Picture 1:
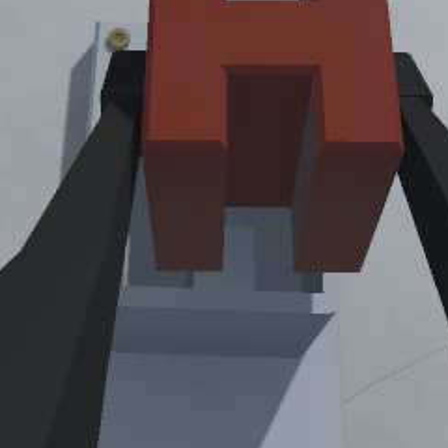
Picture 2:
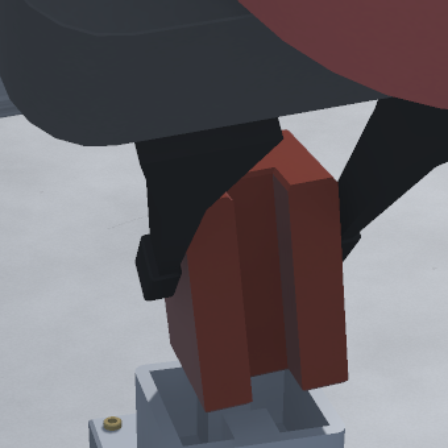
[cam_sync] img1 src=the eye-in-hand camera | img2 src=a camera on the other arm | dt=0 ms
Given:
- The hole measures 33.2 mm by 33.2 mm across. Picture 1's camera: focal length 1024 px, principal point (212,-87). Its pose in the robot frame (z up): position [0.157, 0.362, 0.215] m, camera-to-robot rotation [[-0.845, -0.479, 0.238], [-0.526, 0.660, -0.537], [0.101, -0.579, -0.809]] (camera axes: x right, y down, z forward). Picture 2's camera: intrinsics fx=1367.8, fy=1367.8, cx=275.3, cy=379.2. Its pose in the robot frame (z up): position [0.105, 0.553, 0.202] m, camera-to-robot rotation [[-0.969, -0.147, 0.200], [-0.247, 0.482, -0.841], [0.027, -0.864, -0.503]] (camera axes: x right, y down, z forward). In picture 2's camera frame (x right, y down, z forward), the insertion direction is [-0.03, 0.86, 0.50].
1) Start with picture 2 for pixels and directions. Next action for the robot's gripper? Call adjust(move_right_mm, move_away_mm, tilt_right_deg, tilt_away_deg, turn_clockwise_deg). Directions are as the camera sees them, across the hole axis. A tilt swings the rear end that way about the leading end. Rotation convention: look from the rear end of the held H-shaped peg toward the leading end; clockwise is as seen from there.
adjust(-4.4, -1.1, 6, 0, 0)
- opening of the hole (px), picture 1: (224,191)
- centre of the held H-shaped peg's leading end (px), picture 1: (256,177)
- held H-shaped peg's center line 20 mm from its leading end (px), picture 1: (261,125)
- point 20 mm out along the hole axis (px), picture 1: (238,146)
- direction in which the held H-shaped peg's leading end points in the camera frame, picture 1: [0.00, 0.60, 0.80]
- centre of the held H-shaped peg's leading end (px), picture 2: (256,365)
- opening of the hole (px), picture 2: (236,397)
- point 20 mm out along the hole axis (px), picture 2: (238,319)
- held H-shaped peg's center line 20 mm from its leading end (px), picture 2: (249,285)
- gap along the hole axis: 7.9 mm
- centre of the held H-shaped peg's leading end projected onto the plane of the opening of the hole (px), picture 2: (256,395)
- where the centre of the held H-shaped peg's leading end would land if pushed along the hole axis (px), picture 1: (250,194)
